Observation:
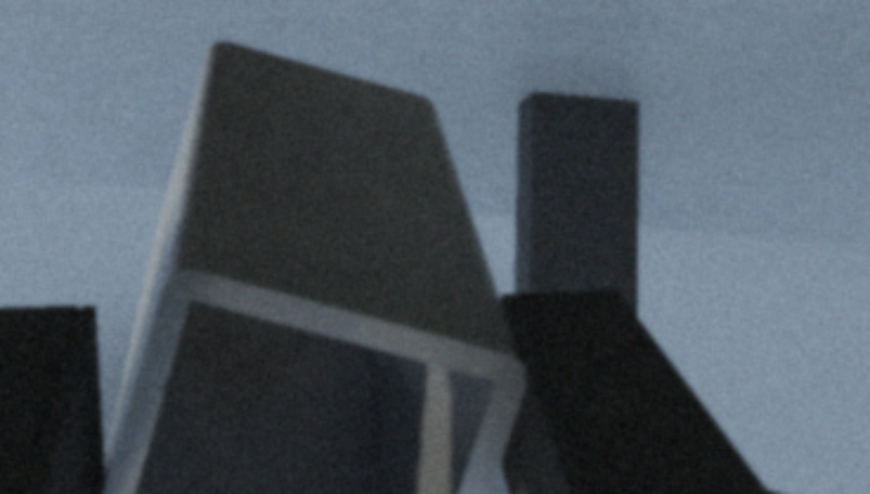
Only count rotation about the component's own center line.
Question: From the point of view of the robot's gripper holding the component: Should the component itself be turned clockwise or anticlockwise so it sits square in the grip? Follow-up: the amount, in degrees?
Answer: 18 deg anticlockwise
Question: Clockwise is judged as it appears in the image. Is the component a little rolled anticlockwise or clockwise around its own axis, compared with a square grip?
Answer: clockwise
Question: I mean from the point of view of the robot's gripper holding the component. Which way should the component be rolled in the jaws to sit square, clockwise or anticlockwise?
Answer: anticlockwise
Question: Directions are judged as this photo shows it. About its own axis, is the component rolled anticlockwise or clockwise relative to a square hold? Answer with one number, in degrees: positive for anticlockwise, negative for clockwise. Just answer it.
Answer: -18
